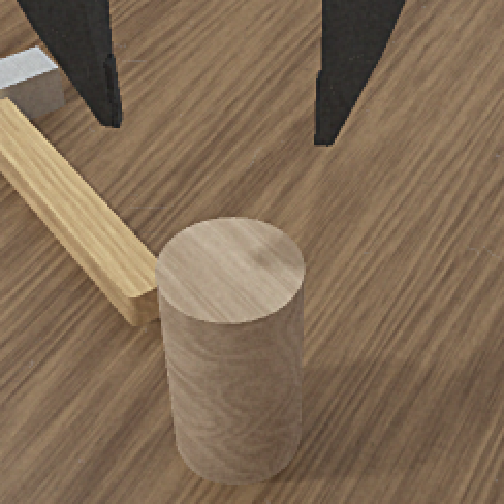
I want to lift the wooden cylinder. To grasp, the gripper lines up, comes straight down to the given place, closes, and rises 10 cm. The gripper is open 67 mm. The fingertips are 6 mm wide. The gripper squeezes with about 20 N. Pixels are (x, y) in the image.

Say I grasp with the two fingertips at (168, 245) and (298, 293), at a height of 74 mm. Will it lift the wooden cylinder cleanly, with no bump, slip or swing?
No.
